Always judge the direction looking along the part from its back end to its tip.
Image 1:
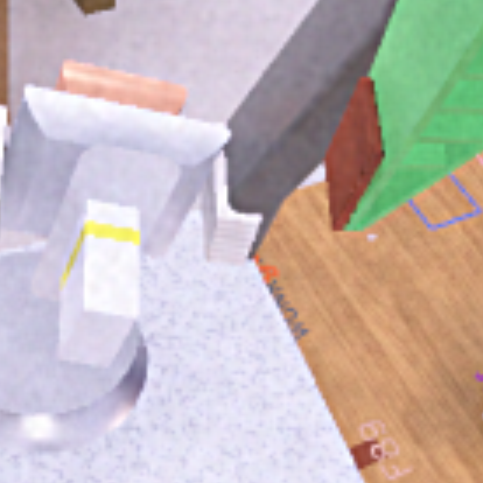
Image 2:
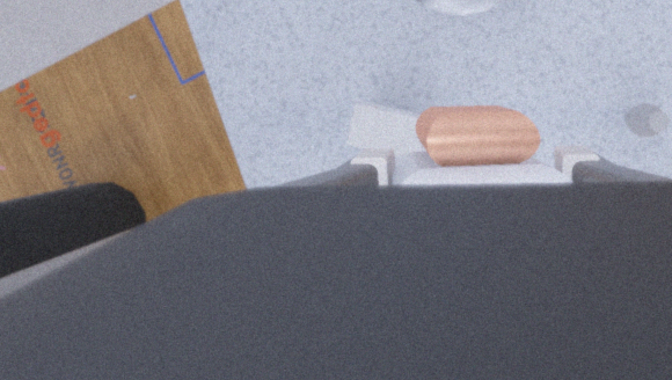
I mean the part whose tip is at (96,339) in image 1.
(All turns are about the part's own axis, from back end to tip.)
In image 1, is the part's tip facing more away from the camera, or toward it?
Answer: Toward

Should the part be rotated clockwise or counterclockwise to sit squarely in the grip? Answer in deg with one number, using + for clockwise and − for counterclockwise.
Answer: 10

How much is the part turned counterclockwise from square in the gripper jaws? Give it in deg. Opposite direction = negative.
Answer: 10
